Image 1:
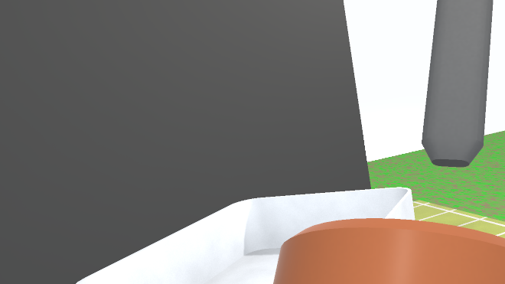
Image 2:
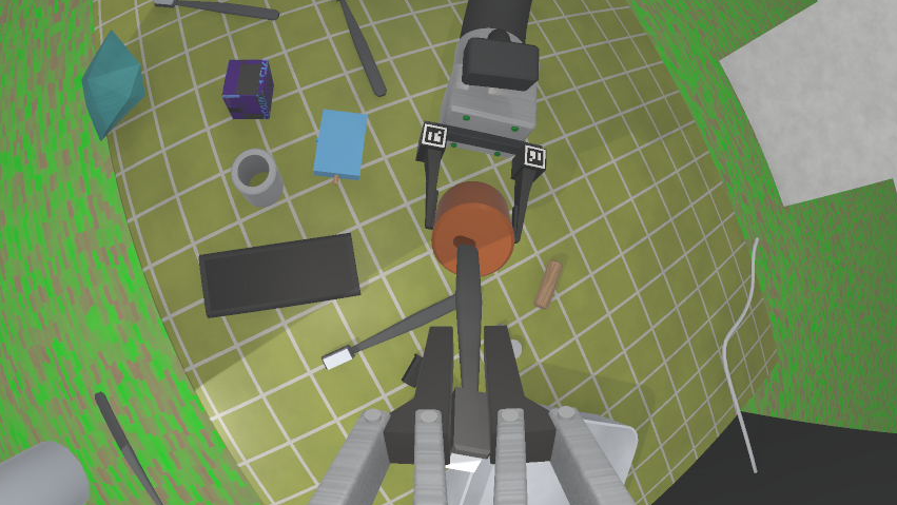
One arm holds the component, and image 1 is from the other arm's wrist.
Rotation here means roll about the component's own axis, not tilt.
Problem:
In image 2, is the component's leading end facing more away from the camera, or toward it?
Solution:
Away
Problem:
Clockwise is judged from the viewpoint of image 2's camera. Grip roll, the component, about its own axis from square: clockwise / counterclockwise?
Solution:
Clockwise
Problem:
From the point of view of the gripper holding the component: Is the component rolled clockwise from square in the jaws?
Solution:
Yes
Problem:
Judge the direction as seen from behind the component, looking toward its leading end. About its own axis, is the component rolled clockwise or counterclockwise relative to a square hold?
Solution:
Clockwise
